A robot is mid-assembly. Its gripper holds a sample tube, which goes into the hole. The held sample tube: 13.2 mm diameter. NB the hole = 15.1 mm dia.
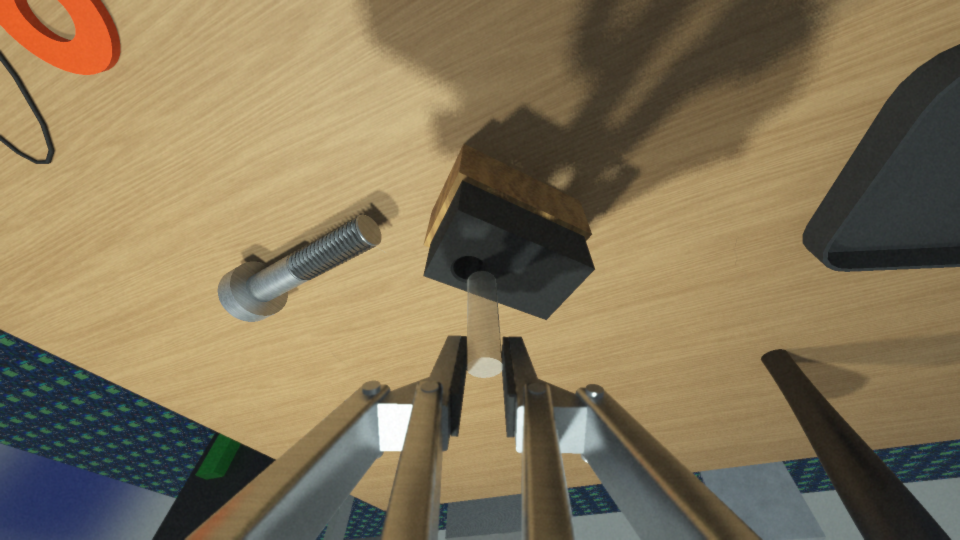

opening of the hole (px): [469, 269]
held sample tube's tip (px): [481, 280]
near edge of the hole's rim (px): [469, 257]
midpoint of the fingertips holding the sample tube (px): [484, 352]
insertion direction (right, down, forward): [0.01, -0.66, 0.75]
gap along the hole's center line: 0.47 cm
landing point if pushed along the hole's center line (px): [481, 273]
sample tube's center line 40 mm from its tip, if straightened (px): [479, 353]
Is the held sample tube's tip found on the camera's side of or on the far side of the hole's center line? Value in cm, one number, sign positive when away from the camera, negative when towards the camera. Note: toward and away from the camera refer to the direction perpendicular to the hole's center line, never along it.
0.18
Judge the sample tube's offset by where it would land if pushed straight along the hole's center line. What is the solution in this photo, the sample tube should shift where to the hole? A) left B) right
A
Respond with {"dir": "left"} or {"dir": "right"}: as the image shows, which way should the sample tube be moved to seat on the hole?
{"dir": "left"}
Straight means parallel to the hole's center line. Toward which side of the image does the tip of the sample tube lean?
Left
